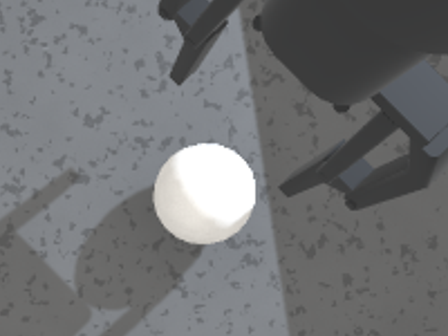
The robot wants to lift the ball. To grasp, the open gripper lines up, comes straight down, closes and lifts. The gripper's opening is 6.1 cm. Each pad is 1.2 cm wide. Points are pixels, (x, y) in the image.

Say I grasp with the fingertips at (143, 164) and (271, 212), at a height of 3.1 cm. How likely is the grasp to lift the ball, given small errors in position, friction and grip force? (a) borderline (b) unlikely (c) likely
a
